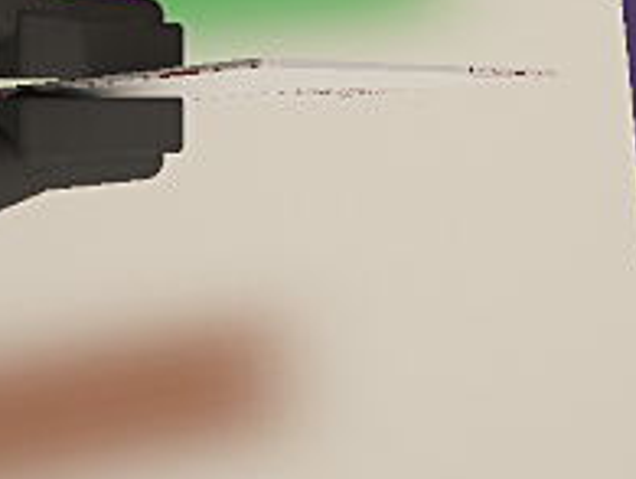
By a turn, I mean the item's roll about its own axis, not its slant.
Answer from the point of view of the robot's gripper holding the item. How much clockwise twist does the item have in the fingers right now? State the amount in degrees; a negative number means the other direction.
-5

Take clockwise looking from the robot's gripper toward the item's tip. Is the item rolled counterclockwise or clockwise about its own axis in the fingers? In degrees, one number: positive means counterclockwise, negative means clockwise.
+5

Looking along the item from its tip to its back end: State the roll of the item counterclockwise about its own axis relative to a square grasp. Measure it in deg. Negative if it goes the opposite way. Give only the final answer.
-5

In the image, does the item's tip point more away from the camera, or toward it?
away
